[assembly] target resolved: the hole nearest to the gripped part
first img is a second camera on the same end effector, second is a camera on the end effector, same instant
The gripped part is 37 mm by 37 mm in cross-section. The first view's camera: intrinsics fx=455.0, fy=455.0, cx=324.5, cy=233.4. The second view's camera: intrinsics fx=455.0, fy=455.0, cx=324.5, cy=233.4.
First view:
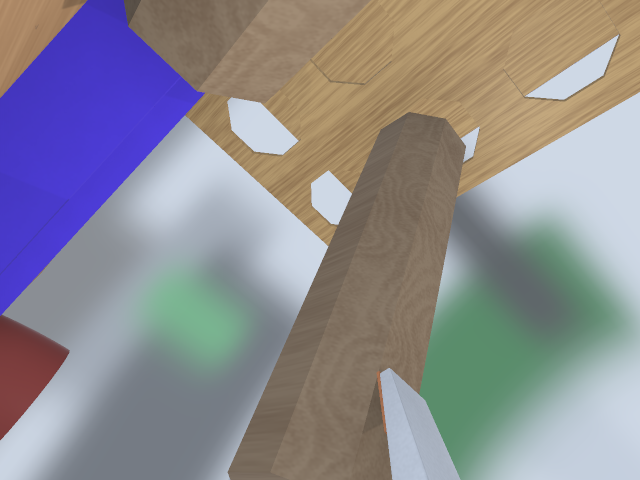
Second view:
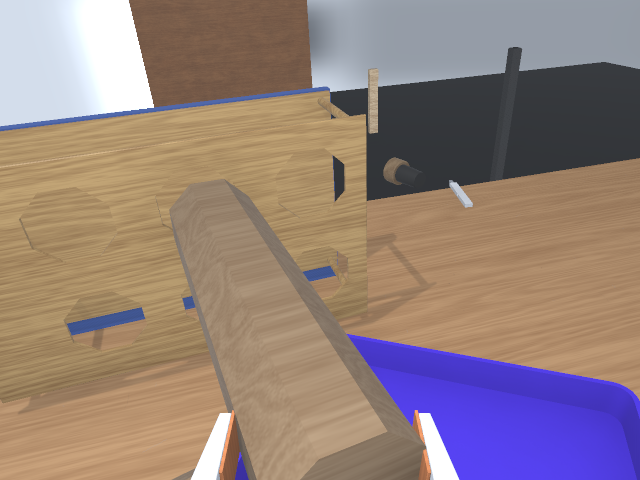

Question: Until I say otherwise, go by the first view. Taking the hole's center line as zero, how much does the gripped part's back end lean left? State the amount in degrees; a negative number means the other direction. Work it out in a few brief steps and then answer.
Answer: Tip at (419, 152)
50 mm back along its center line: (396, 226)
If it were straight, that would be at (409, 221)
The difference has a component of 12.1 px left
At about 2.78 px/mm, that's 12.1 / 2.78 = 4.4 mm
Its back end leans asin(4.4 / 50) = 5° that way, so its tip points right
=> +5

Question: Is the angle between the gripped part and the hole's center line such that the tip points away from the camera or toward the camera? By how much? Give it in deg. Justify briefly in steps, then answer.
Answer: Tip at (419, 152)
50 mm back along its center line: (396, 226)
If it were straight, that would be at (409, 221)
The difference has a component of 7.7 px away from the camera
At about 2.16 px/mm, that's 7.7 / 2.16 = 3.6 mm
Its back end leans asin(3.6 / 50) = 4° that way, so its tip points toward the camera
=> toward, 4°
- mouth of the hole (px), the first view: (434, 139)
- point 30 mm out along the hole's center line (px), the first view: (430, 173)
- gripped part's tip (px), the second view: (212, 217)
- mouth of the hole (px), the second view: (198, 204)
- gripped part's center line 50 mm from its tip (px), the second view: (238, 271)
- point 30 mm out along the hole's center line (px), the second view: (203, 232)
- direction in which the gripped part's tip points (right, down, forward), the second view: [-0.40, -0.45, 0.80]
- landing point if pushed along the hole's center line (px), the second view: (209, 207)
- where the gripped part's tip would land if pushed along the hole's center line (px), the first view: (421, 140)

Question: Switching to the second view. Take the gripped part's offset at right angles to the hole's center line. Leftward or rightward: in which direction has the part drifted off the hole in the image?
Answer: Rightward

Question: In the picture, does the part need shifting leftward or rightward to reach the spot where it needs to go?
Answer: It needs shifting leftward.

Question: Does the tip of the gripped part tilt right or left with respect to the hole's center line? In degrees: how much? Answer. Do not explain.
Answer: left, 6°

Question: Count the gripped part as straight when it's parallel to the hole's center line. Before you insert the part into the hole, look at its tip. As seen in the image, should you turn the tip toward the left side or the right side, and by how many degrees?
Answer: The right side, 6 degrees
